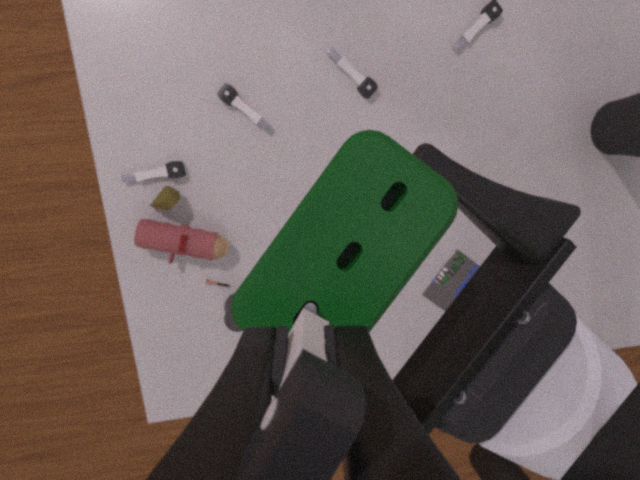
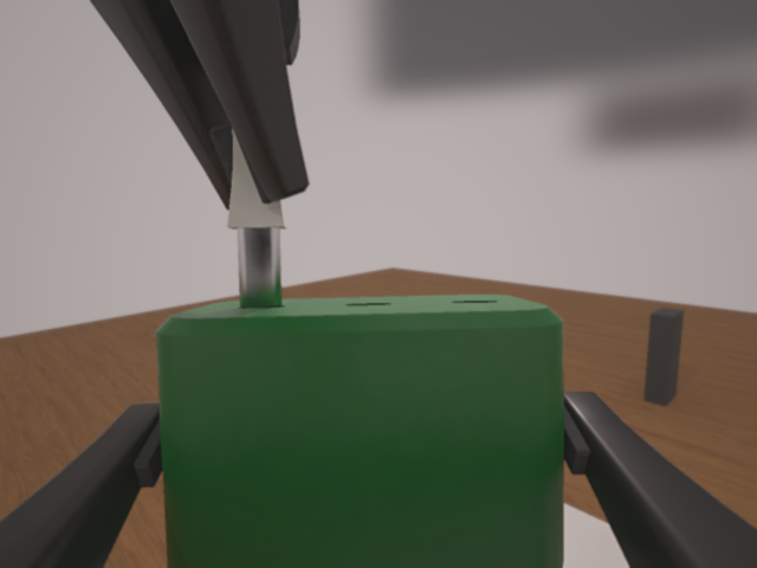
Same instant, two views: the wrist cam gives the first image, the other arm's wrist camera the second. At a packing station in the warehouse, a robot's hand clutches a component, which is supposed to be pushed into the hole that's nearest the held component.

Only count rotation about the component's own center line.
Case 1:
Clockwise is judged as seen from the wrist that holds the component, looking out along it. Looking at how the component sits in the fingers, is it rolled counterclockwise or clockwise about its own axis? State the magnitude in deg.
clockwise, 30 degrees
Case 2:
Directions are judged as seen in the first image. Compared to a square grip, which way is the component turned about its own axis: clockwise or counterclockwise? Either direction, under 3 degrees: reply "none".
clockwise
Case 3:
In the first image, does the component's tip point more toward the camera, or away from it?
away
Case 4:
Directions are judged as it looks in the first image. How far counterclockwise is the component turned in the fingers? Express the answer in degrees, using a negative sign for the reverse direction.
-30
